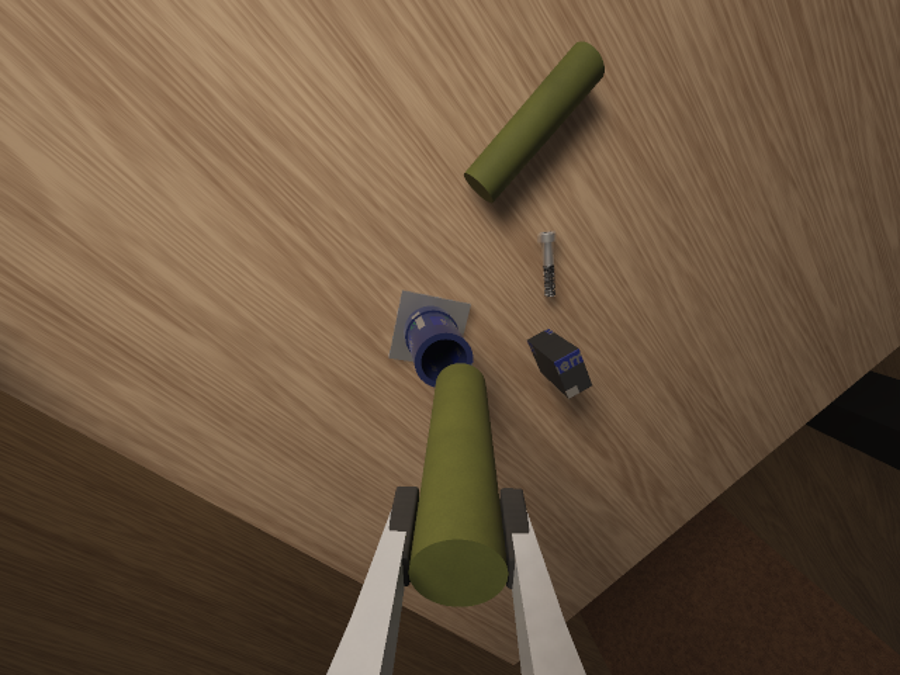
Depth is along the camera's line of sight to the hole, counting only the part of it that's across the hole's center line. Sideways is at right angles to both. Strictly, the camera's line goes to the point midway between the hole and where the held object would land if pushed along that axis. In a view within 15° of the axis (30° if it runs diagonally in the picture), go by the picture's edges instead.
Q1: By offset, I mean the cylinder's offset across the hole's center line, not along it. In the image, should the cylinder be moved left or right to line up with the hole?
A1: Left
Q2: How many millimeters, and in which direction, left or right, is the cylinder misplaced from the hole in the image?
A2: 2.5 mm, right
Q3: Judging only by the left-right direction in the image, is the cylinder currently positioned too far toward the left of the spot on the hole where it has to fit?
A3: No
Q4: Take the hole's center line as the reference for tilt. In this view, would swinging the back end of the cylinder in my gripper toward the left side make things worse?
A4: Yes
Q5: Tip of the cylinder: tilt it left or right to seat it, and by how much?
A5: Left by 13°
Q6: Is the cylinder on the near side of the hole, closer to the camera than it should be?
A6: No
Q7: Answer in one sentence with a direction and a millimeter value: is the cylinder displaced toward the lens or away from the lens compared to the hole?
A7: It is displaced 3.0 mm away from the lens.
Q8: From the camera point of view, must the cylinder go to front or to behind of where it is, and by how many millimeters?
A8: To front, 3.0 mm
